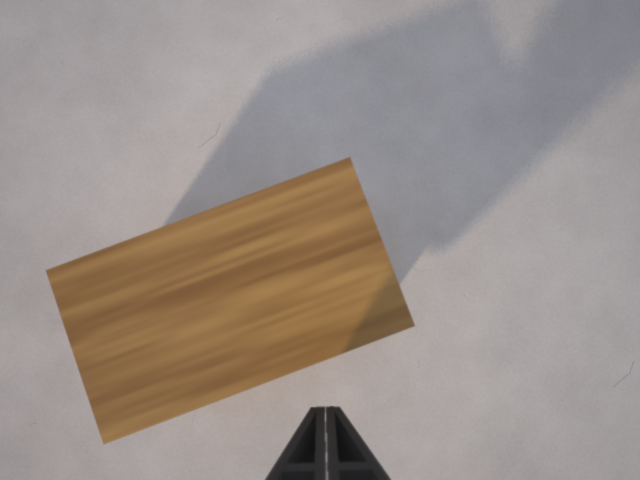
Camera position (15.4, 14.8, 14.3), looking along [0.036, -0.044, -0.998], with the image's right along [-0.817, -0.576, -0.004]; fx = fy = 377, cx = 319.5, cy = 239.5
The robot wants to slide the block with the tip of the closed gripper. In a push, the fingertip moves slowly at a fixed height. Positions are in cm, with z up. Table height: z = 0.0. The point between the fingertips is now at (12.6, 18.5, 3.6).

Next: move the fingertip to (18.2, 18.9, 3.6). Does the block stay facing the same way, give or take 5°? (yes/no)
no

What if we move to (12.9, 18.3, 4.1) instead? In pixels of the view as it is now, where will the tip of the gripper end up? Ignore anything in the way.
(321, 425)

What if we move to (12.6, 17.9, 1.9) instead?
(334, 389)
